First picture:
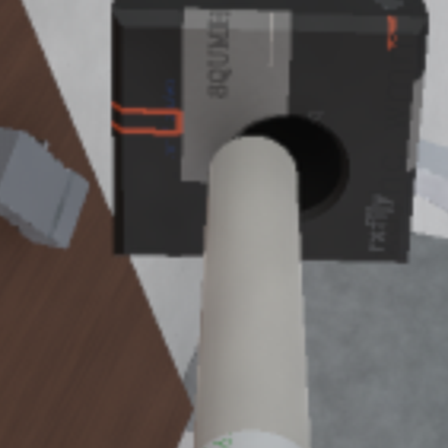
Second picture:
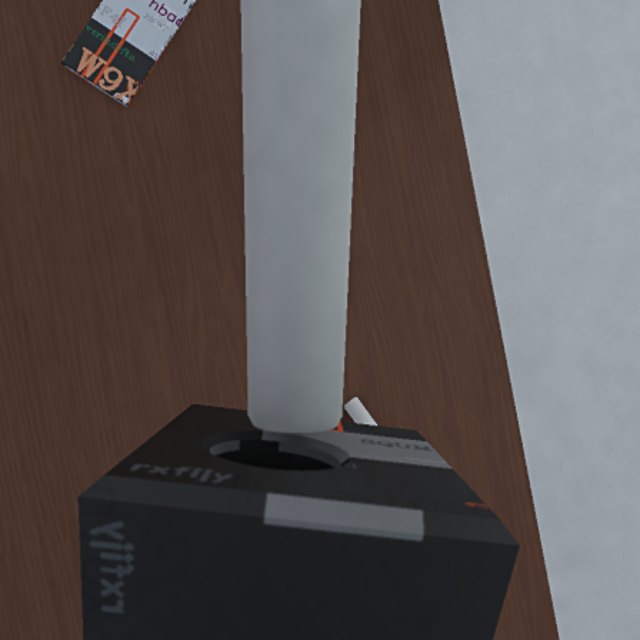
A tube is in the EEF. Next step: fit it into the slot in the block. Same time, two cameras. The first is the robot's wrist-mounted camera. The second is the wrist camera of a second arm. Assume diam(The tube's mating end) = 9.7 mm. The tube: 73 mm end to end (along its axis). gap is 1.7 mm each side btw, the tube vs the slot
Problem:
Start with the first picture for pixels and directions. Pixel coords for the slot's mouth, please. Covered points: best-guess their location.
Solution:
(285, 170)

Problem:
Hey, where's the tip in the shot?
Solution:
(252, 167)

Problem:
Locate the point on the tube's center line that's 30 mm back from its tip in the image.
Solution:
(252, 405)

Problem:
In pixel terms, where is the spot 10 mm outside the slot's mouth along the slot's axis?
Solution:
(288, 227)

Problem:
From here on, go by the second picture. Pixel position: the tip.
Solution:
(295, 423)

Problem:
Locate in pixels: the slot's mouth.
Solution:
(276, 448)

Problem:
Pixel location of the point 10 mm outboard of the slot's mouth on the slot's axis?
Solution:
(287, 343)

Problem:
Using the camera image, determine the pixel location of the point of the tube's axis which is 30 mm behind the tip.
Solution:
(299, 71)

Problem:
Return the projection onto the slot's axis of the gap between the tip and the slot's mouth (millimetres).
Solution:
1.9 mm

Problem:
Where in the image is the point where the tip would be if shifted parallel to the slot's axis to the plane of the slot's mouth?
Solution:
(293, 441)

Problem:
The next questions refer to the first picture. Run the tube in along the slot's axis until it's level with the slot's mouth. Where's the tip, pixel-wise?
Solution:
(252, 157)

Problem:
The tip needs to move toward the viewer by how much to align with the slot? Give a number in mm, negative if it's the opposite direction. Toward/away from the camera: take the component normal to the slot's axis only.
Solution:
-1.8

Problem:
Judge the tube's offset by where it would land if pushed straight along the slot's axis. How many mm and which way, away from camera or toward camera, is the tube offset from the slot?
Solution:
1.8 mm toward the camera.

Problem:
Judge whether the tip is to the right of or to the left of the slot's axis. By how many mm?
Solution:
Left, 3.7 mm

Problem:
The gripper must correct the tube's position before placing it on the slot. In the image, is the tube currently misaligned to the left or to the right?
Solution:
To the left

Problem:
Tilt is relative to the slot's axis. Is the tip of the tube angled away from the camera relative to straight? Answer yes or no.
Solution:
no

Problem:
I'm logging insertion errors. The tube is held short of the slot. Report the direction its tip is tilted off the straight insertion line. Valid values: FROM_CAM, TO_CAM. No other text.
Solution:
TO_CAM

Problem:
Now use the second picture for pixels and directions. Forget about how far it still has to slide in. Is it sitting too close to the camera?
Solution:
No

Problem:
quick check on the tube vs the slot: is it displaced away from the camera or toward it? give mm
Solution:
away from the camera, 3.8 mm
